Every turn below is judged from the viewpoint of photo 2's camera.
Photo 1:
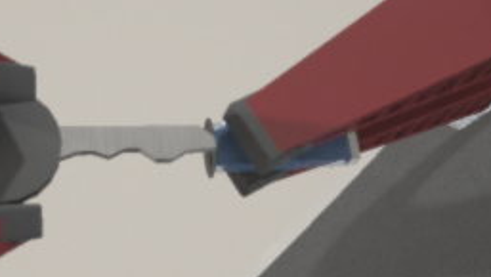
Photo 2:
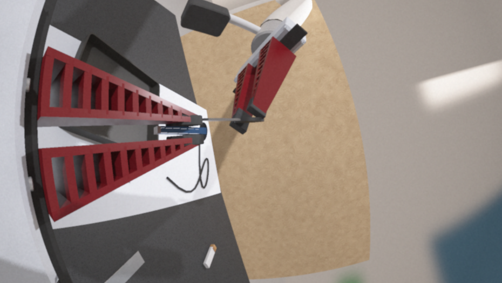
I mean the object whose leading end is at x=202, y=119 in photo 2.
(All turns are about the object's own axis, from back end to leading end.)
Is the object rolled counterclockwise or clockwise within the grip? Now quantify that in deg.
clockwise, 24 deg
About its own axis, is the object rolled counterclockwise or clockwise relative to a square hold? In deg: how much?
clockwise, 24 deg
